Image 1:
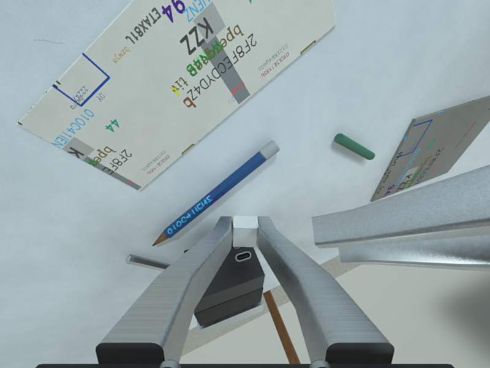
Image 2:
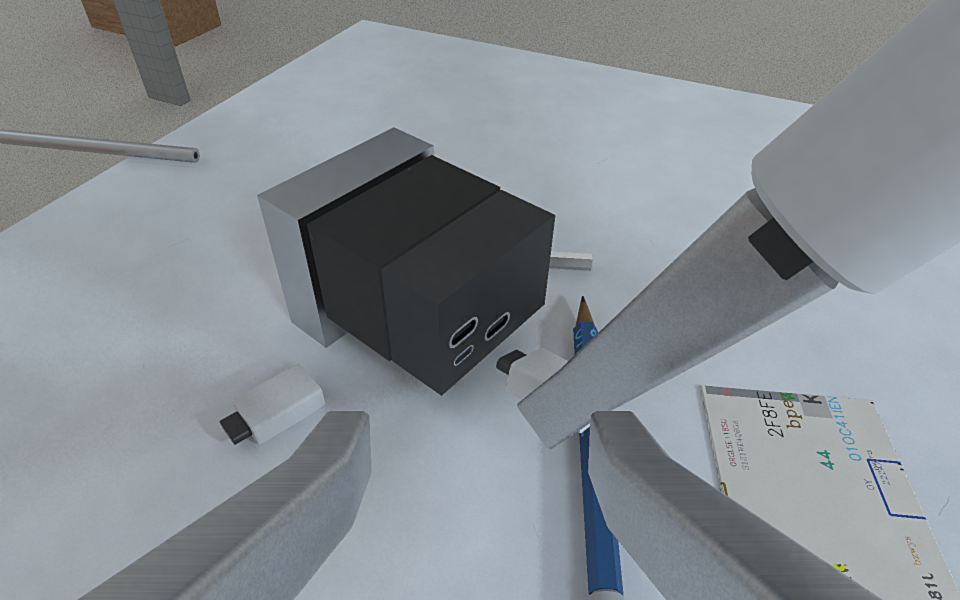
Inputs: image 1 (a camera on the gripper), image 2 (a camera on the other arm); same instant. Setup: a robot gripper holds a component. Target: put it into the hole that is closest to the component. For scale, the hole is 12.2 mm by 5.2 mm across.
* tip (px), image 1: (243, 245)
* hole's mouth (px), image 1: (243, 256)
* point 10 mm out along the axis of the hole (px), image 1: (243, 250)
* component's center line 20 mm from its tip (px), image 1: (244, 232)
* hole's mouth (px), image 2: (463, 332)
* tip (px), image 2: (506, 358)
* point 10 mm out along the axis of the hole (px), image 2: (487, 347)
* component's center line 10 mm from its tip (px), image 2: (532, 373)
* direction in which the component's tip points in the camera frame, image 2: [-0.76, -0.39, 0.52]
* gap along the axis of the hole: 18.0 mm
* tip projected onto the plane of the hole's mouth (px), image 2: (463, 331)
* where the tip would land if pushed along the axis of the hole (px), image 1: (243, 256)
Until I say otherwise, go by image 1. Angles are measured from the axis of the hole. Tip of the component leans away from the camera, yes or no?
Yes
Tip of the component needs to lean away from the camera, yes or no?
No
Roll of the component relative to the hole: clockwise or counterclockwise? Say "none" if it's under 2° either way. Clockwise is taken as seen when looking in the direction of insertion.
clockwise
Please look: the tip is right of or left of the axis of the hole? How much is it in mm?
0.1 mm right
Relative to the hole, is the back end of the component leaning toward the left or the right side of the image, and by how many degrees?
Toward the right side, 2 degrees
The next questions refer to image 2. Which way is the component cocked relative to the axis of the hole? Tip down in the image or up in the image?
down
